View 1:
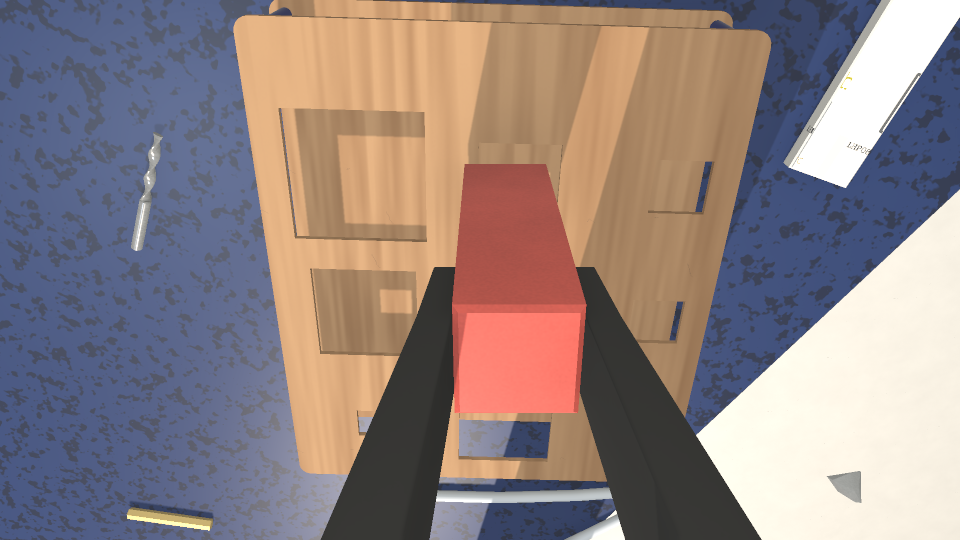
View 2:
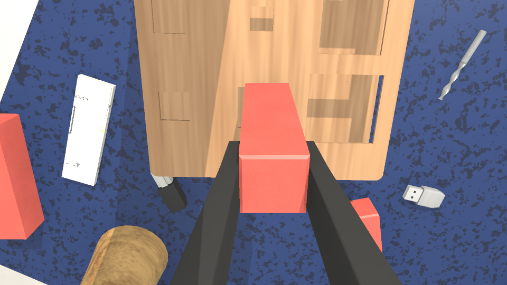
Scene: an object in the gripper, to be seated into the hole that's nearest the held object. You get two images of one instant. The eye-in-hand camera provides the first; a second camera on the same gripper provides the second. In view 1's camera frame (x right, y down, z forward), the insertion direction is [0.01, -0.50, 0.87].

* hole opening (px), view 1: (518, 183)
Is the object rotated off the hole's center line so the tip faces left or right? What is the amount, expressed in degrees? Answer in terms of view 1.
1 degree left
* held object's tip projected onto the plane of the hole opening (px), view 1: (504, 196)
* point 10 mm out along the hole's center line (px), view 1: (519, 194)
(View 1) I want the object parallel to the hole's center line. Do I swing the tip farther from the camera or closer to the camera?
closer
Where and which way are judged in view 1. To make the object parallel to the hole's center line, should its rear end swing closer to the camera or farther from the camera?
farther
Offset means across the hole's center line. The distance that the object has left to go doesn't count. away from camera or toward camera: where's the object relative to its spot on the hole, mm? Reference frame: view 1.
away from camera, 5 mm
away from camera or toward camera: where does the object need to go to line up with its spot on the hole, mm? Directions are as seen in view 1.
toward camera, 5 mm
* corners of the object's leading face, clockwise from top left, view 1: (468, 166), (541, 166), (539, 234), (469, 234)
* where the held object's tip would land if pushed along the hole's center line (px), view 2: (266, 100)
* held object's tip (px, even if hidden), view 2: (266, 102)
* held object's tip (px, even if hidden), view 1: (504, 201)
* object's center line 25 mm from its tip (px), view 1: (506, 229)
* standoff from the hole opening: 4 mm
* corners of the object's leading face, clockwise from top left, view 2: (247, 84), (286, 84), (284, 120), (247, 120)
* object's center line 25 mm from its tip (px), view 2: (267, 117)
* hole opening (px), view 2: (258, 108)
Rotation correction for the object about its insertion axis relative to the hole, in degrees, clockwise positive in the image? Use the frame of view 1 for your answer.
+2
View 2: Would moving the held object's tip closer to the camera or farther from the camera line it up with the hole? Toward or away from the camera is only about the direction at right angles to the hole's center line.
farther
